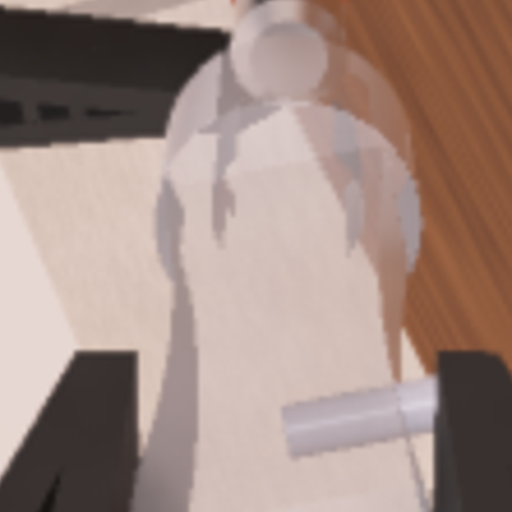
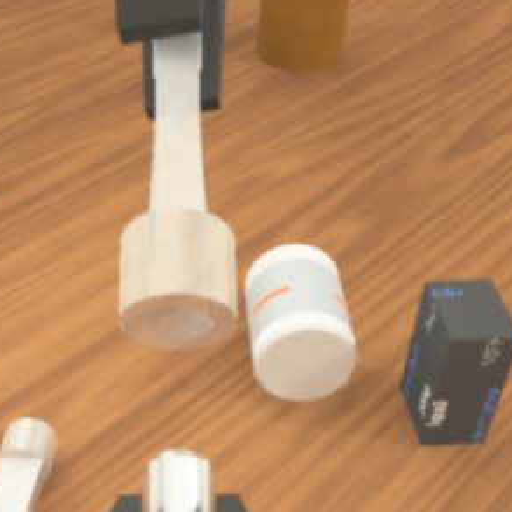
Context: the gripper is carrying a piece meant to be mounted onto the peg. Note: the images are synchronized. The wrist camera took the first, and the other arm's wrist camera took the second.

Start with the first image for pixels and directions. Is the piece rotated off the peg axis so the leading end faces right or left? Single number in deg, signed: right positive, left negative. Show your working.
Leading end at [288, 149]
50 mm back along its center line: [287, 396]
If it were straight, that would be at [287, 396]
The difference has a component of 0.0 px left
At about 14.07 px/mm, that's 0.0 / 14.07 = 0.0 mm
Its tail end leans asin(0.0 / 50) = 0° that way
Answer: 0
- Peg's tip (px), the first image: [288, 58]
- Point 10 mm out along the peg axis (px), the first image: [288, 89]
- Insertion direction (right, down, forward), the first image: [-0.02, -0.34, 0.94]
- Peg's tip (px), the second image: [178, 457]
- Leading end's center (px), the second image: [178, 323]
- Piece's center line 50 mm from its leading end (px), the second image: [177, 118]
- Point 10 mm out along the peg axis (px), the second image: [178, 406]
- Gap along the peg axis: 27.3 mm
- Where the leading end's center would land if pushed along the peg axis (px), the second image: [178, 457]
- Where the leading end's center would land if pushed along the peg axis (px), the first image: [288, 58]
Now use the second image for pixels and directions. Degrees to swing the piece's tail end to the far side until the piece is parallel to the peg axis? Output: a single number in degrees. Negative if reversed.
0
